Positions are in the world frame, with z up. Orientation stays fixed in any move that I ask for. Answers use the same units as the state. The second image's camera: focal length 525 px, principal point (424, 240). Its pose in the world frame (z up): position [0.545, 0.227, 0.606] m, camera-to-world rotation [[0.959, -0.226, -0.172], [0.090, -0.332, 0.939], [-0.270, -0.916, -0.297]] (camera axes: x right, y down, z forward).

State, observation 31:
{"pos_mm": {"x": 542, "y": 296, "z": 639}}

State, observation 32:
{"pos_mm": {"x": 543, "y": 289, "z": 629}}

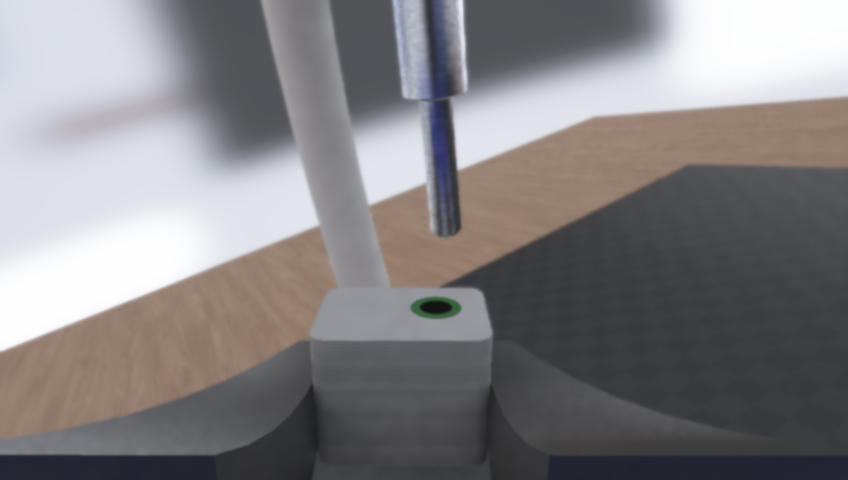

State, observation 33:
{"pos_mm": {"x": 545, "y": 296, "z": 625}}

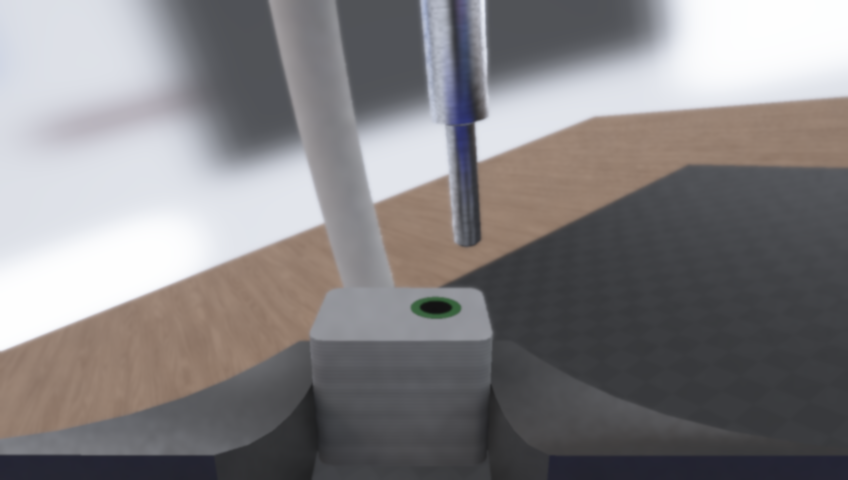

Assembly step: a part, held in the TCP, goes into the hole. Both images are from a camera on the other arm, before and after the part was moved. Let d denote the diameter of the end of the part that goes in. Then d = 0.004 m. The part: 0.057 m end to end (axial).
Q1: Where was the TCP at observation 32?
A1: {"x": 543, "y": 289, "z": 629}

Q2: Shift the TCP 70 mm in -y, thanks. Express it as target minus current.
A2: {"x": 0, "y": -70, "z": 0}
